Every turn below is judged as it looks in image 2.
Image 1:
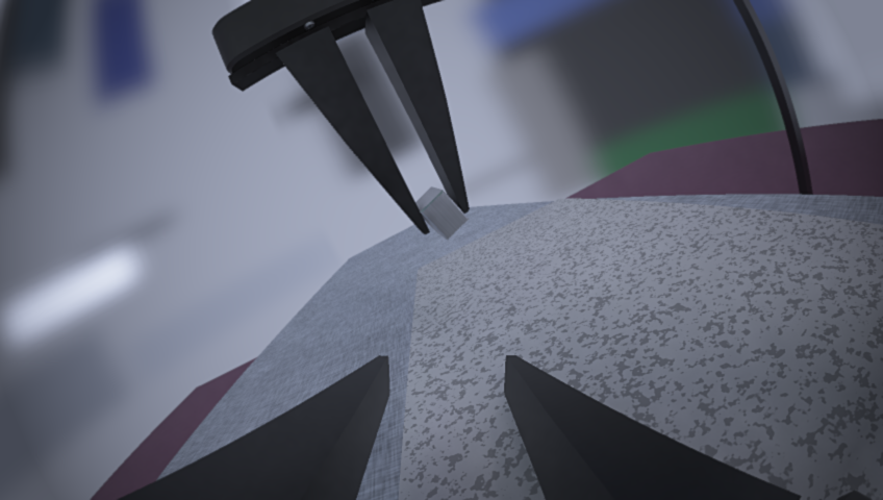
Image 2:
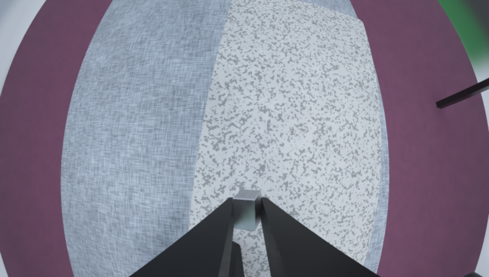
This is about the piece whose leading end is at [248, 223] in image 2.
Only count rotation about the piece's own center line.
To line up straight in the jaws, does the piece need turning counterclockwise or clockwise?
counterclockwise
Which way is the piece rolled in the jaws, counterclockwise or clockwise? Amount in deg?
clockwise, 17°
